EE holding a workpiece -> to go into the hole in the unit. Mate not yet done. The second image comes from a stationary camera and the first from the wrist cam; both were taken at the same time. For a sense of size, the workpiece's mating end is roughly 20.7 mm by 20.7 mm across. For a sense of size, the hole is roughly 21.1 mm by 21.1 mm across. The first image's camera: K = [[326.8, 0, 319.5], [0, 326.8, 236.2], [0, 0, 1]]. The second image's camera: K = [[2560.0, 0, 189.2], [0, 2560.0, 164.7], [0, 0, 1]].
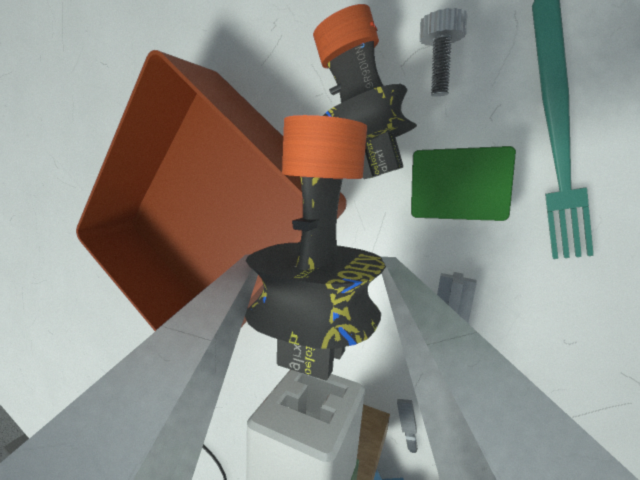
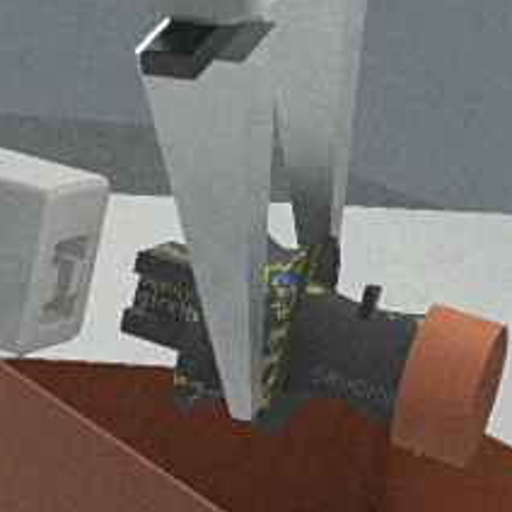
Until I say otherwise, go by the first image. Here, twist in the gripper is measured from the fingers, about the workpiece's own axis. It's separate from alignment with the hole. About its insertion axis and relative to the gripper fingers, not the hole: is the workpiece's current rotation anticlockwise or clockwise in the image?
clockwise
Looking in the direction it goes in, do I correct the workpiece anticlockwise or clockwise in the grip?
anticlockwise
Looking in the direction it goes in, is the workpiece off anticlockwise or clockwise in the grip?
clockwise
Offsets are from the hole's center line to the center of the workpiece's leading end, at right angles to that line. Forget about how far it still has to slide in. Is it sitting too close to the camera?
Yes
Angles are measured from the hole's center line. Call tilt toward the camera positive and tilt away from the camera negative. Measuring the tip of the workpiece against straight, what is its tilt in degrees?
+2°
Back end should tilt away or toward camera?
toward
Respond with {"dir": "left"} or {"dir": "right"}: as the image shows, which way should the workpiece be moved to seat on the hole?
{"dir": "right"}
